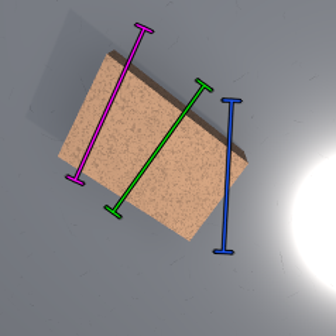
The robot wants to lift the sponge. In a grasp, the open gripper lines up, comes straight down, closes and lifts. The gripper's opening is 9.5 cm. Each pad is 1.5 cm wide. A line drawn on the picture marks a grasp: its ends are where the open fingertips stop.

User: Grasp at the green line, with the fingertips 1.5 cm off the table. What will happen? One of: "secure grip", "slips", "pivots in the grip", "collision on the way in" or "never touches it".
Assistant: secure grip
